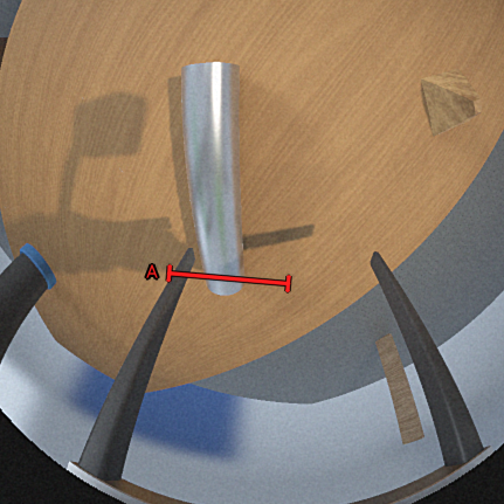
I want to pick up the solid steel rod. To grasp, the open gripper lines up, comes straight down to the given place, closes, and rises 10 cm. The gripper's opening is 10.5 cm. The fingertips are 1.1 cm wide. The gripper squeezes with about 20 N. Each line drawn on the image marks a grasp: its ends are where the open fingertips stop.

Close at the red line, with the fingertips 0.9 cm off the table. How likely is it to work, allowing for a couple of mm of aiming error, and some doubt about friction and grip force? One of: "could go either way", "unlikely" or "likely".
unlikely
